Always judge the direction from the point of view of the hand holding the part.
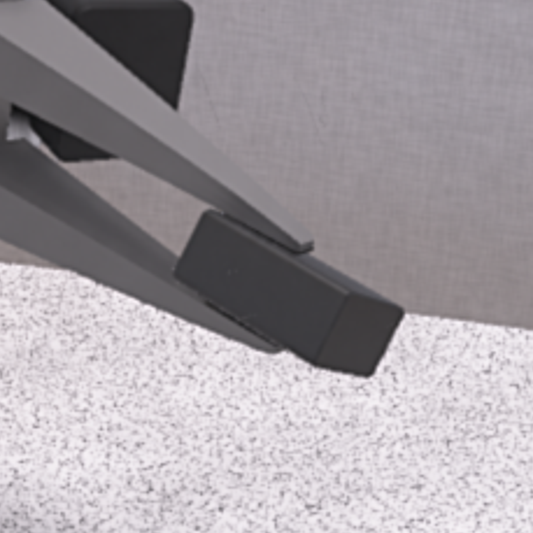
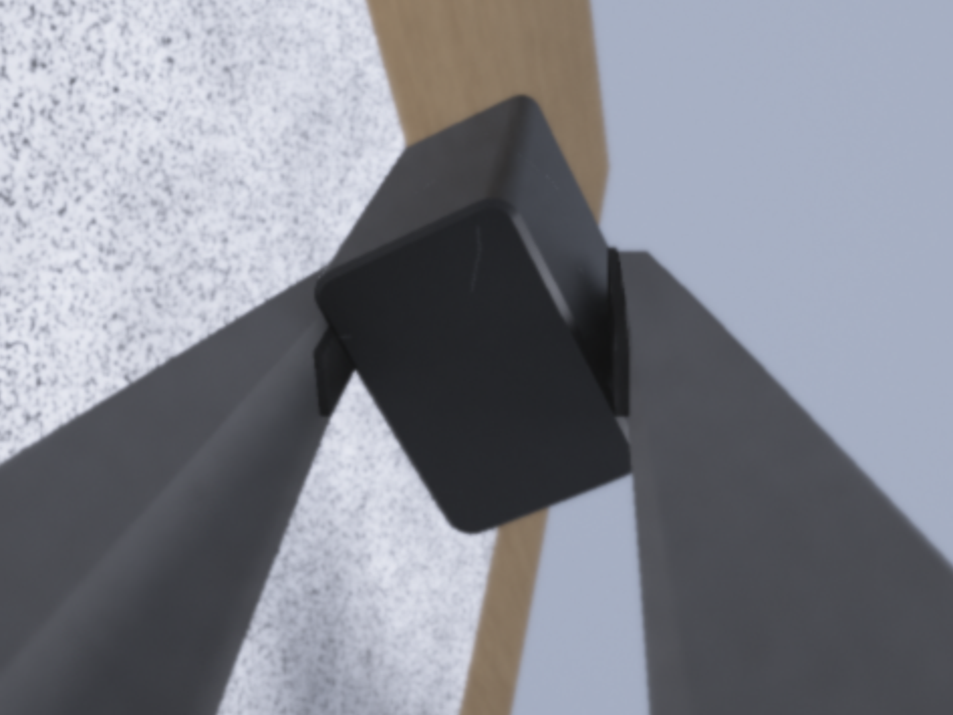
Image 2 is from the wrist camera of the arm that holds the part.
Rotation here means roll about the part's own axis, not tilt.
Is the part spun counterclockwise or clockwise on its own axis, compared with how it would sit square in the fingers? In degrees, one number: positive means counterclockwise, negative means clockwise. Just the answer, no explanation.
25
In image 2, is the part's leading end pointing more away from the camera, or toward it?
Away
